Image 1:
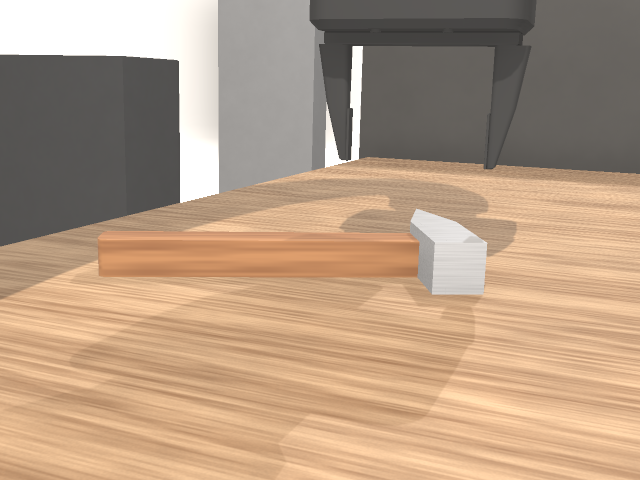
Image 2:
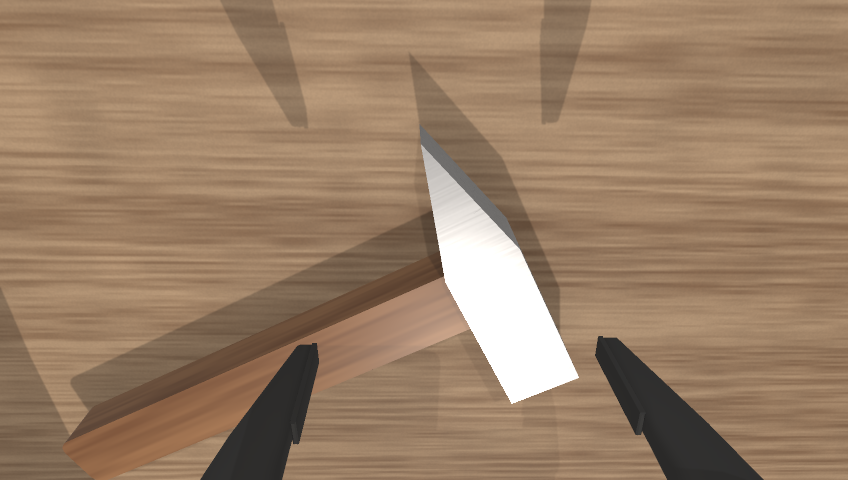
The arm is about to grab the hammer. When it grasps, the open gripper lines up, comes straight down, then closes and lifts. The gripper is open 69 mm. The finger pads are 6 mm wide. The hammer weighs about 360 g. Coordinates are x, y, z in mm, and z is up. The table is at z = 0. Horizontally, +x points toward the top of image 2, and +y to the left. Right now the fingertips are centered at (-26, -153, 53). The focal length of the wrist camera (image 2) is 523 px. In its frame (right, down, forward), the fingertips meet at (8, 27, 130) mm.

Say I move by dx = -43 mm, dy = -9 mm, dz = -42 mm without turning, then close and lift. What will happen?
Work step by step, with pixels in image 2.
Open fingertips: (373, 376) and (567, 371)
Their height above the table: 11 mm
Way in: clear.
The fingers overlap it by 13 mm from their tips.
They meet a corner or a slope.
That's too steep for friction to hold.
Answer: It slips out as the fingers close.

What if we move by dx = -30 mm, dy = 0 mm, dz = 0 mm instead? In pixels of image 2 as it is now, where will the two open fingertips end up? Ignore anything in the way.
(327, 442) and (580, 435)

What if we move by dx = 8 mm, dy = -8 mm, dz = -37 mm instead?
(360, 255) and (585, 250)
